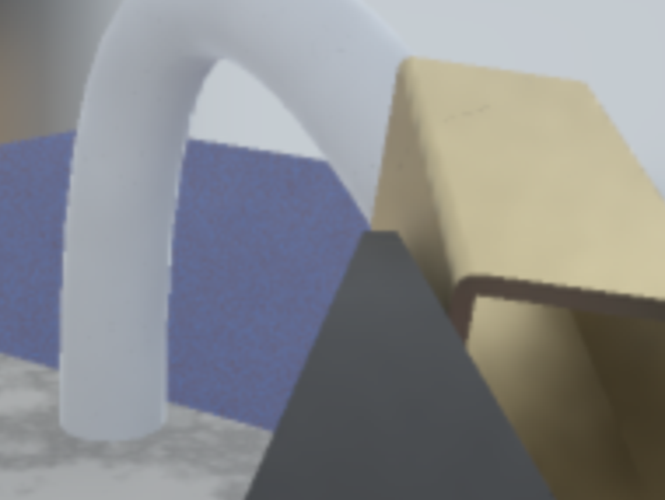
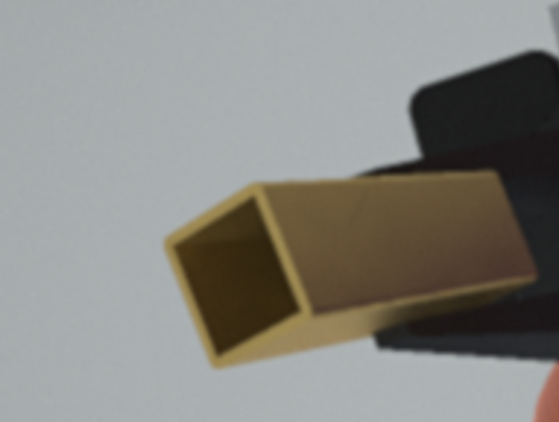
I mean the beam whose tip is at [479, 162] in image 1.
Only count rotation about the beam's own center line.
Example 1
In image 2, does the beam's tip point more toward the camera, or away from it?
Toward
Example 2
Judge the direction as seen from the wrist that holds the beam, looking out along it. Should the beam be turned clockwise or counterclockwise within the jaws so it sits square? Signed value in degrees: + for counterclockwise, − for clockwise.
8
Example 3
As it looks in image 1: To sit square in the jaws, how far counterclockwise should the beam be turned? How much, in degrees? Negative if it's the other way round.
8
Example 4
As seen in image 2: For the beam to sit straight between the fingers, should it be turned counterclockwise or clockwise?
Clockwise
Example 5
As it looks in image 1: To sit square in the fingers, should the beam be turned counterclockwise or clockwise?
Counterclockwise
